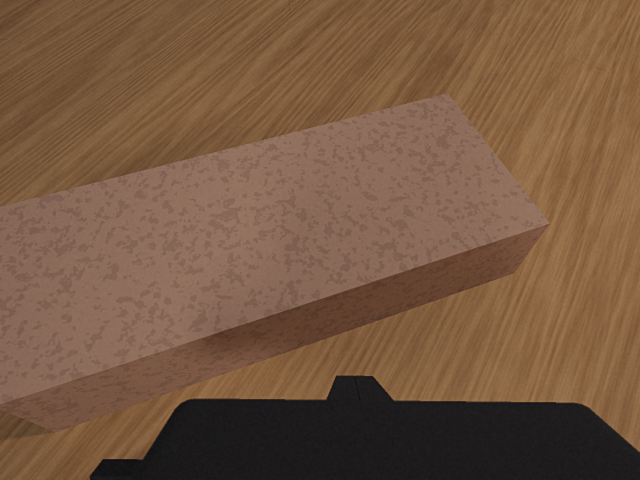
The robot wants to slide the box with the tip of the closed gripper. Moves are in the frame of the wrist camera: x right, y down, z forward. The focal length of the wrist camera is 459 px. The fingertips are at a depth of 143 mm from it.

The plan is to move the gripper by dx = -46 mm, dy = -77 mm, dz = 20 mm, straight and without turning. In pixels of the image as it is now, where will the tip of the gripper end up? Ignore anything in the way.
(220, 151)

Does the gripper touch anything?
Yes
